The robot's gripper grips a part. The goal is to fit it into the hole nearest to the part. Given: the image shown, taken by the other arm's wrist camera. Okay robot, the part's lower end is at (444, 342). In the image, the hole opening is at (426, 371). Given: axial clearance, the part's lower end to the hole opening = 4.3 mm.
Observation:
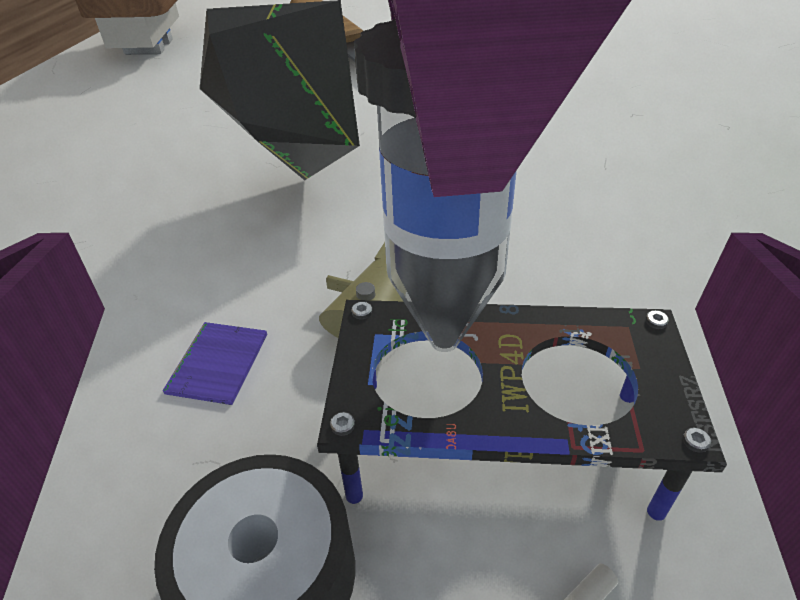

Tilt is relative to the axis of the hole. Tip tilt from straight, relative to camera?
3° toward the camera.
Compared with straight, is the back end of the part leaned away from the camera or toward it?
Away from the camera
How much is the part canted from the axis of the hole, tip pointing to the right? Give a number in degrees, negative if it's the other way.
0
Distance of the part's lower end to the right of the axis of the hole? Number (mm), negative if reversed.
4.4
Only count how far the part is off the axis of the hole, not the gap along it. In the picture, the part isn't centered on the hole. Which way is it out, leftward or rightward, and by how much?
Rightward, 4.4 mm
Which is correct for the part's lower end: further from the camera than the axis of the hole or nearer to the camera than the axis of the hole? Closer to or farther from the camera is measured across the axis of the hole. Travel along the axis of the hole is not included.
further
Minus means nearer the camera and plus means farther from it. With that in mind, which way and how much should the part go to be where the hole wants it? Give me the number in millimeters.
-6.6 mm
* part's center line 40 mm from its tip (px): (447, 213)
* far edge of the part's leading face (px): (444, 333)
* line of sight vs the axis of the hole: 39 deg
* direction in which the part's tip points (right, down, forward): [0.03, 0.76, 0.65]
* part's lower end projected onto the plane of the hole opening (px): (444, 353)
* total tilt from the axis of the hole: 3 deg
